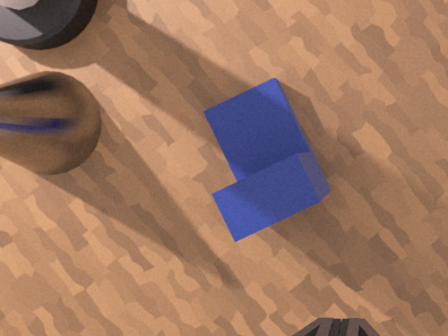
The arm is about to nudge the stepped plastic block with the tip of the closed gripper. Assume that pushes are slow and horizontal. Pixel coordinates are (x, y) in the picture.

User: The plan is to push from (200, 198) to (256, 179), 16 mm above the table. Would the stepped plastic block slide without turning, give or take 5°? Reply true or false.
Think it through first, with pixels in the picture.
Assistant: In the picture, it goes mostly right.
The center of mass is at (272, 174).
The push's line passes through the center of mass.
Pushing right, through the center of mass, slides it with almost no turn.
Answer: true
